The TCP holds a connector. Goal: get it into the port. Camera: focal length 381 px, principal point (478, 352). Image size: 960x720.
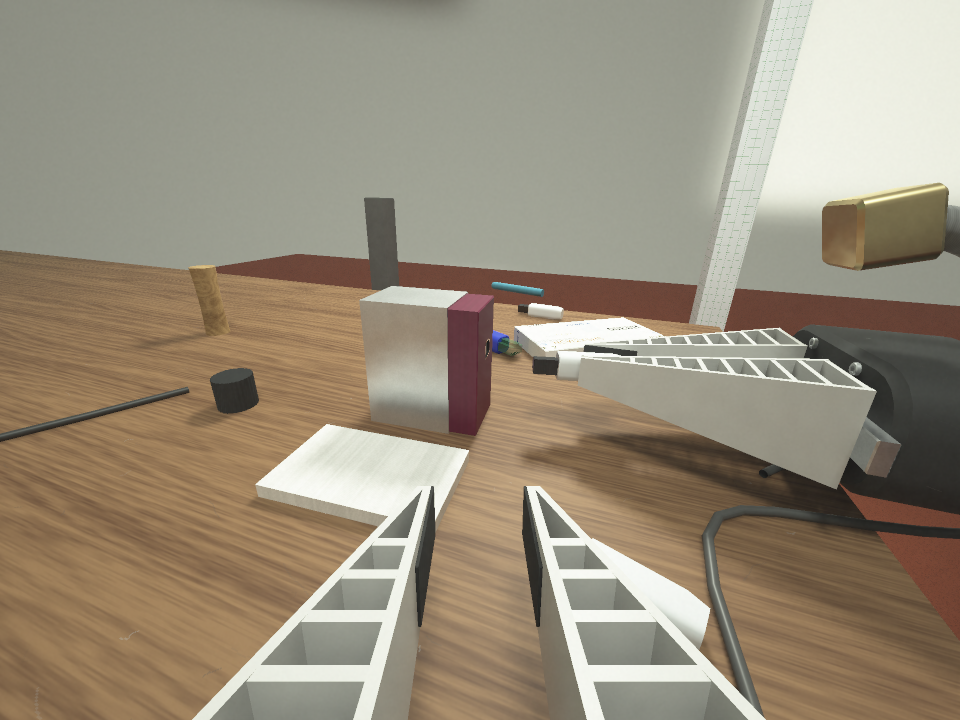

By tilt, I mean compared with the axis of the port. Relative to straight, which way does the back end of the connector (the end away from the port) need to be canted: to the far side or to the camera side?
Camera side
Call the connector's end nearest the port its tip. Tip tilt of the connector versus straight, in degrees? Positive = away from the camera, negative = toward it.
-11°
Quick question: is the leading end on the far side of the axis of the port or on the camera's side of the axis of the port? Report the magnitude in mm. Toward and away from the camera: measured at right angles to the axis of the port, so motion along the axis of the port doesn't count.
Hard to tell from this view: somewhere between 8.0 mm to the camera's side and 3.0 mm to the far side. I'd look again from closer, or from another side.
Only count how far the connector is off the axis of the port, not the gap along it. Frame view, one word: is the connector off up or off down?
down
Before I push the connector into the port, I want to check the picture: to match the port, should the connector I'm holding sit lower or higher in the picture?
higher
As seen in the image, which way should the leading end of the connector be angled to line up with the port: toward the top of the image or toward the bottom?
top
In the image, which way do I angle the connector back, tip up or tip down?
Tip up
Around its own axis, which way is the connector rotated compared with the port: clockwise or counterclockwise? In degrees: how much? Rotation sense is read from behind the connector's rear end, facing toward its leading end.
Can't tell exactly from this view: probably between 24 deg clockwise and 6 deg counterclockwise. I'd look again from closer, or from another side.
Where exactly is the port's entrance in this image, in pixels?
(487, 348)
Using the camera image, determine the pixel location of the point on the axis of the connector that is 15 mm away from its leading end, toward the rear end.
(562, 365)
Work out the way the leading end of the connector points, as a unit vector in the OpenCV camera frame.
[-1.00, -0.06, 0.04]
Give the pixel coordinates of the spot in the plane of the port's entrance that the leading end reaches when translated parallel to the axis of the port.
(486, 358)
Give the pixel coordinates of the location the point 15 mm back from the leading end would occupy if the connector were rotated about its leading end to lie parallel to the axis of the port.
(563, 367)
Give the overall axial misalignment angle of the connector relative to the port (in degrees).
11
